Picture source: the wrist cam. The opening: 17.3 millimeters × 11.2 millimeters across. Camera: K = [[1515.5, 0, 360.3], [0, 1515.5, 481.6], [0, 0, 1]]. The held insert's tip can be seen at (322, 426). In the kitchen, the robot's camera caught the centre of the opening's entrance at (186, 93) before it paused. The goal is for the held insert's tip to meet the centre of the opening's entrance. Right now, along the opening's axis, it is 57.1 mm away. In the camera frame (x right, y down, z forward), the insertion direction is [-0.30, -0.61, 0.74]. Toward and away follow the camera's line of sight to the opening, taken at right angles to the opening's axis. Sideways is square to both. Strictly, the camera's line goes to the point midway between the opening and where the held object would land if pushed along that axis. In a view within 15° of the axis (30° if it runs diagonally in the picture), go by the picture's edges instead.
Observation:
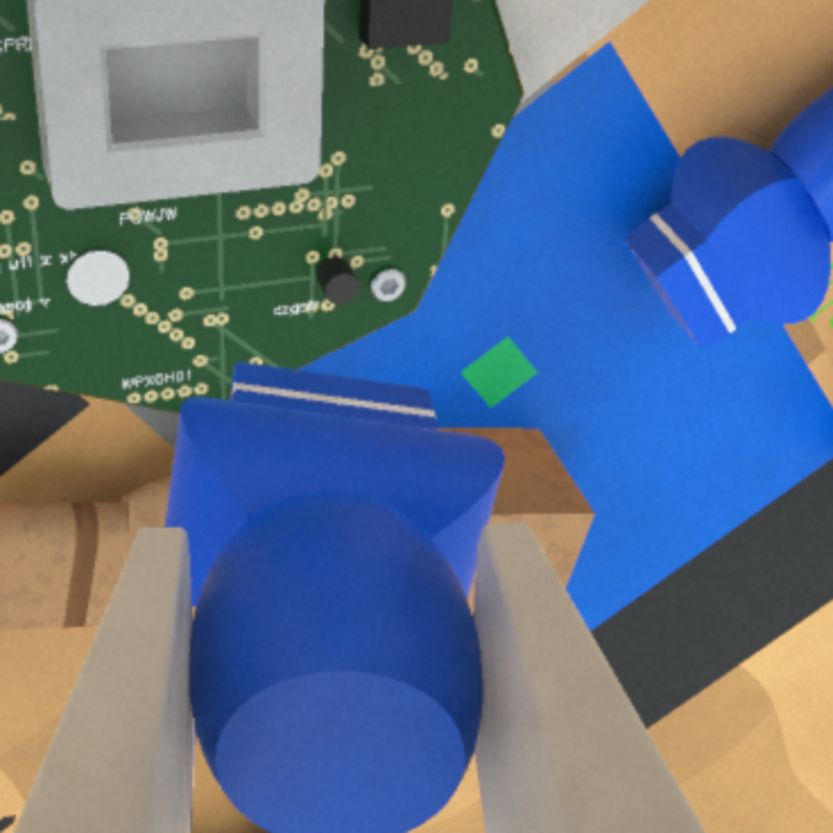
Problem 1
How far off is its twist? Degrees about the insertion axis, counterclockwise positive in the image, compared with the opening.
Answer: -10

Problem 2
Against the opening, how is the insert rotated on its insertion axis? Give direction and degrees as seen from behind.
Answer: Clockwise 10°
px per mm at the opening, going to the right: 8.9

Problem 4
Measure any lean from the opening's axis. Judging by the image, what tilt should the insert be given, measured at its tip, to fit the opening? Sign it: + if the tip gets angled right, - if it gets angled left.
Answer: -11°

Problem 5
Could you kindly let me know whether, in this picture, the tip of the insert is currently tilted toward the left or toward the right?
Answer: The tip is tilted toward the right.
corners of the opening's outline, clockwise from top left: (106, 51), (261, 39), (261, 132), (113, 146)

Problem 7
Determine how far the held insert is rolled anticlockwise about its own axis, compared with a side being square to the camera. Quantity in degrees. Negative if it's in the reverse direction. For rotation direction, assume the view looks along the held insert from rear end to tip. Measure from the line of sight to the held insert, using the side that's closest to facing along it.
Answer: -12

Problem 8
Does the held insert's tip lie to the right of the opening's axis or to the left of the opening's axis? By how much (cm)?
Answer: 0.3 cm left
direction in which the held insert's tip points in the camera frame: [-0.05, -0.52, 0.86]

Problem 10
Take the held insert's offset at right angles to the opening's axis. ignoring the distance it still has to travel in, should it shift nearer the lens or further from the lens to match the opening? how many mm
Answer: nearer the lens, 5 mm

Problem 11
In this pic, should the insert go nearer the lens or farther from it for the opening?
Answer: Nearer

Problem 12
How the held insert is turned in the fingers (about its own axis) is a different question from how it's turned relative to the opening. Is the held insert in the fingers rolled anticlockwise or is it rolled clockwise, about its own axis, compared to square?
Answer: clockwise
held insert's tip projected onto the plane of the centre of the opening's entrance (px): (183, 138)

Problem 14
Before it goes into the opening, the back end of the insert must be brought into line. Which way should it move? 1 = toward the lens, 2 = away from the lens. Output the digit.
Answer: 2
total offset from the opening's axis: 0.6 cm
